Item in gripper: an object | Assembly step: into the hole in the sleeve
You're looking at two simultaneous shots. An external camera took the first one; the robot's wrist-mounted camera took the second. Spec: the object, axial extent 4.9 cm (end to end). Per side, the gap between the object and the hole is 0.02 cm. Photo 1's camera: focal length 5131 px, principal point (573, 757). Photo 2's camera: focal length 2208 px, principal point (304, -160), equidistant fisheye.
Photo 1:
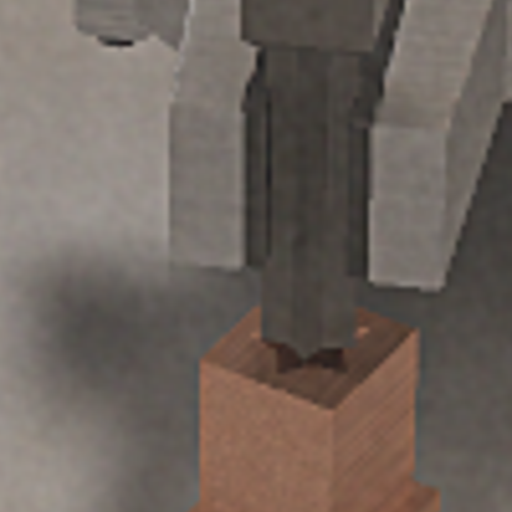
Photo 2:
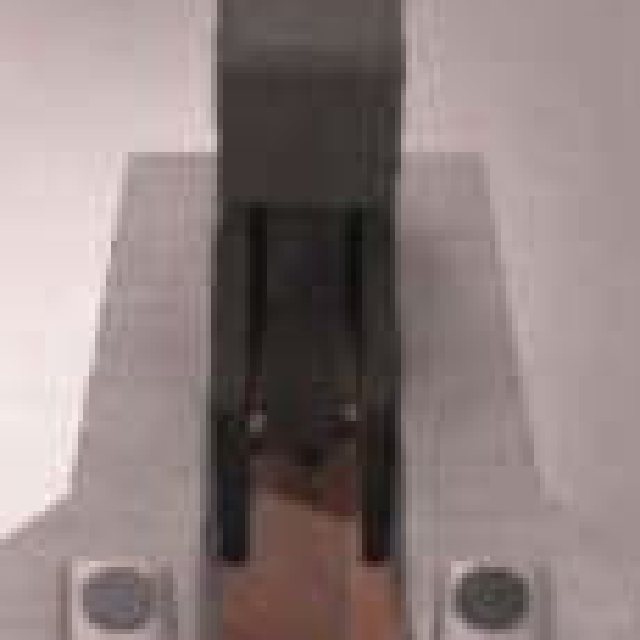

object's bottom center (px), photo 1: (310, 339)
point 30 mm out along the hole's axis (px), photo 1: (312, 87)
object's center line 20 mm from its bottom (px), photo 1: (313, 157)
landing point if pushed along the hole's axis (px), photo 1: (310, 343)
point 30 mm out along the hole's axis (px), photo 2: (303, 155)
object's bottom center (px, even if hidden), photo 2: (301, 421)
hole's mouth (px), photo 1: (309, 344)
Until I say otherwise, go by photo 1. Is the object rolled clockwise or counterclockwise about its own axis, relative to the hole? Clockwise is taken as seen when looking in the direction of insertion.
counterclockwise
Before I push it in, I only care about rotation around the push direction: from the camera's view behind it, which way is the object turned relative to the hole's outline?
Counterclockwise
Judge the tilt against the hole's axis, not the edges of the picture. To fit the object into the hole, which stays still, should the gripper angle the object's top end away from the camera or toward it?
Angle the top end 6 degrees toward the camera.
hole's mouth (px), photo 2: (303, 425)
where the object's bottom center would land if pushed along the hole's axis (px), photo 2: (301, 426)
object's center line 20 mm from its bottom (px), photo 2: (304, 271)
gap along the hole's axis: 1 mm
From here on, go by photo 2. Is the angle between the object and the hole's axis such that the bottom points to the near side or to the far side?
far side
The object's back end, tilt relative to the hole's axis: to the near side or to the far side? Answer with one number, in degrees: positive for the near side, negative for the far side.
6
